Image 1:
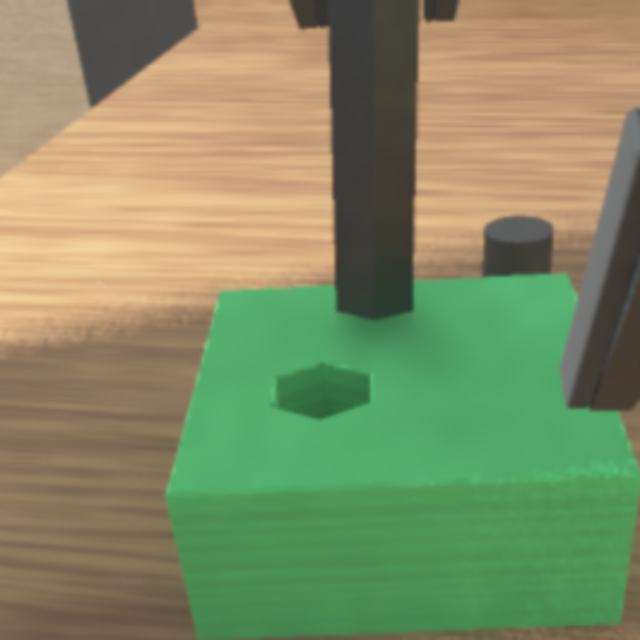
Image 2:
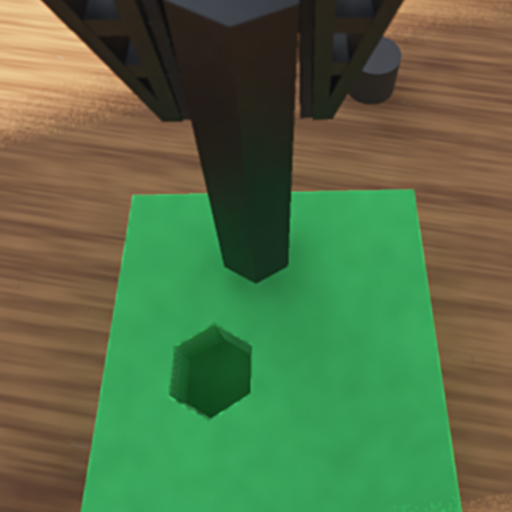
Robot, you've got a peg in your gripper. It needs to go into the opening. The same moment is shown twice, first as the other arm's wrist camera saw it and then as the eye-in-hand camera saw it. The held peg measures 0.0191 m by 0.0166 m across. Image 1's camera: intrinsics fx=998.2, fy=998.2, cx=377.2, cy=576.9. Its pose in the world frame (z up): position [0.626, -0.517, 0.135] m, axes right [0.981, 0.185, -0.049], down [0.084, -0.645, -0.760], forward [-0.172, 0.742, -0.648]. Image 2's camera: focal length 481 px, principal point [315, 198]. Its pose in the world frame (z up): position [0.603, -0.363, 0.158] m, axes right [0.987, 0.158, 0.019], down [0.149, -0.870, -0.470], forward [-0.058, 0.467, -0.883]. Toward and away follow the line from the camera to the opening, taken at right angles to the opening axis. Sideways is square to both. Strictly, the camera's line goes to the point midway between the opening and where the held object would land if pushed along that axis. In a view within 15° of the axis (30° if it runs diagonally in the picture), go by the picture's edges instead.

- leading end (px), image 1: [374, 303]
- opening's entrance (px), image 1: [322, 389]
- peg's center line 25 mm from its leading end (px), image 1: [374, 184]
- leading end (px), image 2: [256, 250]
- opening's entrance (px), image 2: [211, 369]
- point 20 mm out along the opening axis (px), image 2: [194, 354]
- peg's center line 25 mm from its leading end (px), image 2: [252, 199]
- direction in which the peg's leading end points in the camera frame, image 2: [-0.06, 0.53, 0.84]
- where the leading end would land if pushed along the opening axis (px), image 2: [258, 255]
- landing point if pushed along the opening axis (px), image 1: [375, 319]
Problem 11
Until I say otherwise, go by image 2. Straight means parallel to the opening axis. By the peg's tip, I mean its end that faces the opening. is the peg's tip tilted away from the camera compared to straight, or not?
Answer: no
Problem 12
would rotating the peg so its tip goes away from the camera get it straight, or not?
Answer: yes
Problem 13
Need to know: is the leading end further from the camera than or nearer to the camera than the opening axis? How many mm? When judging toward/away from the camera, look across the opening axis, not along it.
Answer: further, 21.4 mm
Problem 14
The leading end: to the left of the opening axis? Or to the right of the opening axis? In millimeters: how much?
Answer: right, 22.7 mm
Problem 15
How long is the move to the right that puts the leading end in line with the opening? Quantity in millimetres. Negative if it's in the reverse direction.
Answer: -22.7
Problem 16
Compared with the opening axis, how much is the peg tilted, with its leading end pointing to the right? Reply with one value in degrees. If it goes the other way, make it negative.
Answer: -4
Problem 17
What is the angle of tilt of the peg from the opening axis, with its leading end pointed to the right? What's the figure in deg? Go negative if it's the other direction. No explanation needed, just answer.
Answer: -4
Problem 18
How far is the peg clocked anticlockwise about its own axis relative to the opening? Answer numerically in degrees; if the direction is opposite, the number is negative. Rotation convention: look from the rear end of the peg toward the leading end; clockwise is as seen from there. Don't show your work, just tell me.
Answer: 0
